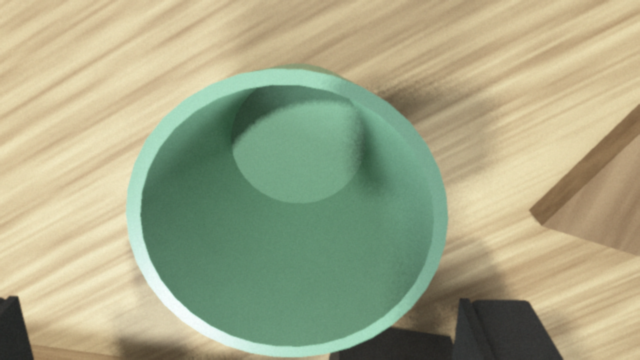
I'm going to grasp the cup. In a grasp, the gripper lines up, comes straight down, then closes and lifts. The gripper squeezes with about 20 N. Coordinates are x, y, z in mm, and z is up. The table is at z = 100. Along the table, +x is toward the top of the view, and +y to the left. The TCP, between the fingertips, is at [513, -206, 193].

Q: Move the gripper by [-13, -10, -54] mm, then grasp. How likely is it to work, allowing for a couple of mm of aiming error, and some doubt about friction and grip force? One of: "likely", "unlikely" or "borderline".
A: borderline

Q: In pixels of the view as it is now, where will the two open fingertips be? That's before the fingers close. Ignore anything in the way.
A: [150, 258] and [443, 260]

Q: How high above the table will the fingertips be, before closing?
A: 39 mm

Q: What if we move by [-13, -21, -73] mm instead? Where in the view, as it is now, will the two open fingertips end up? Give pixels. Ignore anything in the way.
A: [197, 230] and [462, 232]

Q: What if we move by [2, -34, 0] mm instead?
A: [182, 325] and [610, 328]
